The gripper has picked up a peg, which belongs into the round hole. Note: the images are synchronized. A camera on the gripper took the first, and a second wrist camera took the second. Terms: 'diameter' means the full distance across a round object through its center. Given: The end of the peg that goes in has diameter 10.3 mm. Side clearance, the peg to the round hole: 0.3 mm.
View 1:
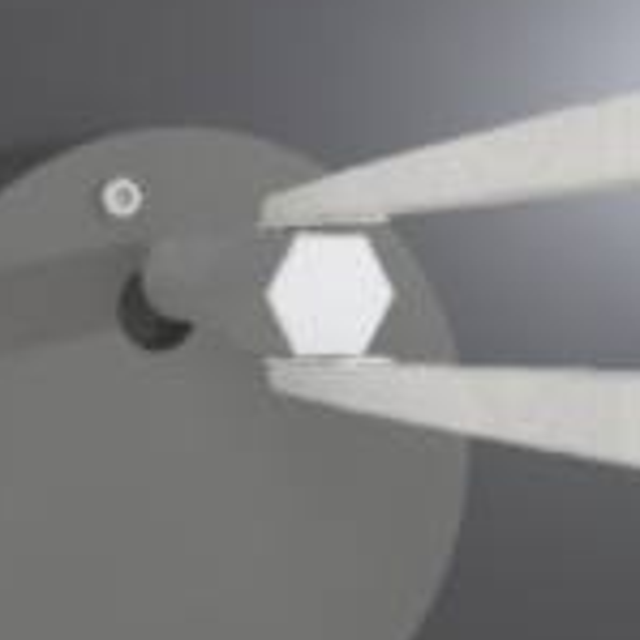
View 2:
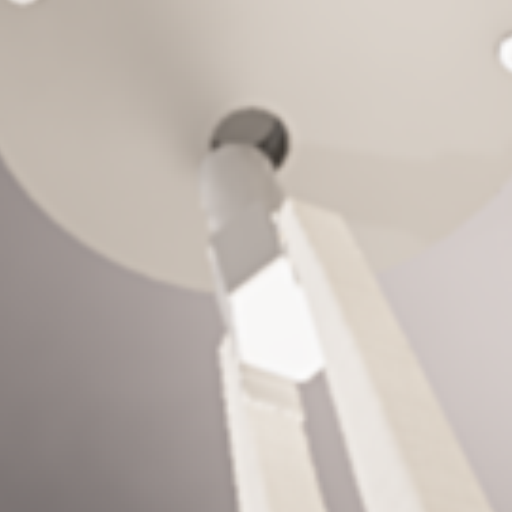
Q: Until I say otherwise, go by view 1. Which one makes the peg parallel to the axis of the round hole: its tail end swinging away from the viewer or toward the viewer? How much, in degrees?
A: 1 degree away
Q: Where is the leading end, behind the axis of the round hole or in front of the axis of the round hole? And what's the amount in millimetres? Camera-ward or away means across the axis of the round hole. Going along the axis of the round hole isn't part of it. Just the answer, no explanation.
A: 1.1 mm behind
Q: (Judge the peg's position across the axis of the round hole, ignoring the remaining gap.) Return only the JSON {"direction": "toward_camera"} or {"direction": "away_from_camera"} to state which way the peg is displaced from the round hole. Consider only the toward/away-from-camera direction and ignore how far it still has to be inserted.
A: {"direction": "away_from_camera"}
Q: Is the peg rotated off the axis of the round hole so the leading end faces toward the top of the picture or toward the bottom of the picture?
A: up
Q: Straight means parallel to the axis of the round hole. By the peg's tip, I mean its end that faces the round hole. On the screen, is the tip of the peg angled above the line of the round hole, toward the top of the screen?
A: Yes
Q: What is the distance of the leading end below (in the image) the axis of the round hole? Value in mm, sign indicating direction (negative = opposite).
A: -3.9
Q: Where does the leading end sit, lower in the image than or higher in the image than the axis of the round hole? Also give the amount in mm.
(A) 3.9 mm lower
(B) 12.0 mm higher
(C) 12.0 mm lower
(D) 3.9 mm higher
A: D
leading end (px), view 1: [180, 277]
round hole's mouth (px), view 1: [157, 309]
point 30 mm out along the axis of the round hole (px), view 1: [272, 313]
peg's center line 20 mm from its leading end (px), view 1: [255, 286]
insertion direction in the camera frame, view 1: [-0.36, 0.04, 0.93]
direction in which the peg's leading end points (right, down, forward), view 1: [-0.35, -0.01, 0.94]
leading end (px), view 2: [235, 179]
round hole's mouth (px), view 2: [250, 144]
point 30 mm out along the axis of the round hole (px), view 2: [289, 254]
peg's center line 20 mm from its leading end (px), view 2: [263, 248]
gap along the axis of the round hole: 4.0 mm
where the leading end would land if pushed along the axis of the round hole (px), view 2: [231, 166]
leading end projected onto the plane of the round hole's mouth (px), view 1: [166, 277]
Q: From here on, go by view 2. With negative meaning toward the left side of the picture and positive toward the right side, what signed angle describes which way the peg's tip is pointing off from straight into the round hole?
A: -2°
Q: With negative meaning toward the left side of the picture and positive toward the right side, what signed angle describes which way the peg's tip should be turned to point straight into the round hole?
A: +2°
